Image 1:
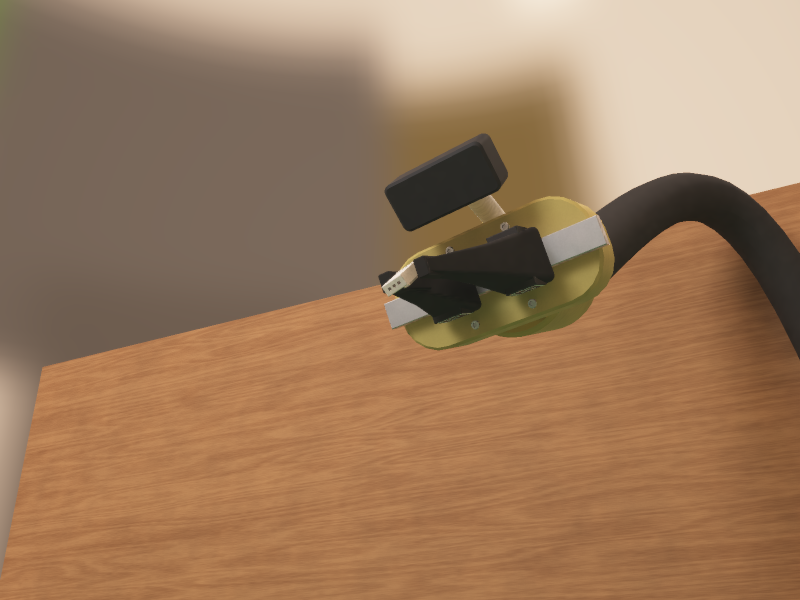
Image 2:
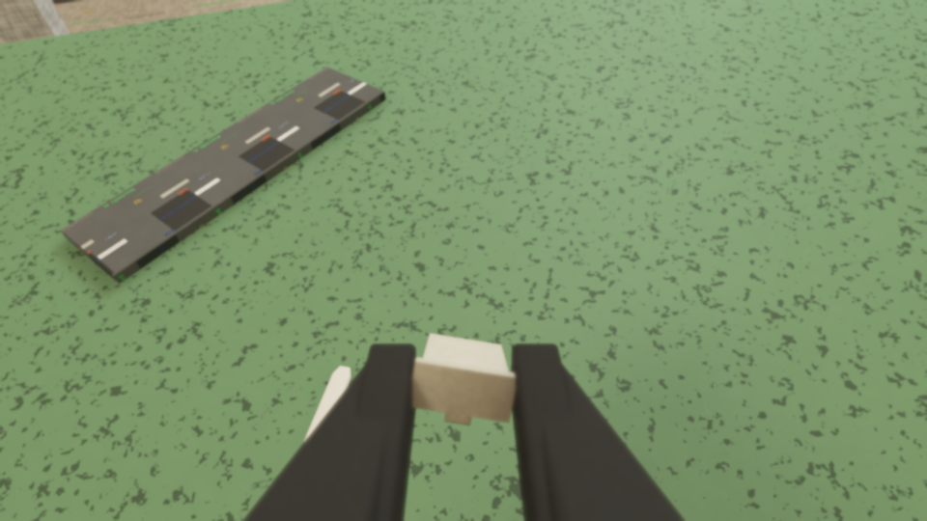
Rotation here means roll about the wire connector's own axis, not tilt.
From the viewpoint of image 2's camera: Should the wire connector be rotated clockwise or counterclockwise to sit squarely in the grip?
Counterclockwise
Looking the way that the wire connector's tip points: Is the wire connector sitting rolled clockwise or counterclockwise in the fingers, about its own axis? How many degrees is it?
Clockwise, 9°
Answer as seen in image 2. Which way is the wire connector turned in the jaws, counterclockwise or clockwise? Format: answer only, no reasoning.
Clockwise
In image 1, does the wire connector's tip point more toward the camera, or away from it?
Toward
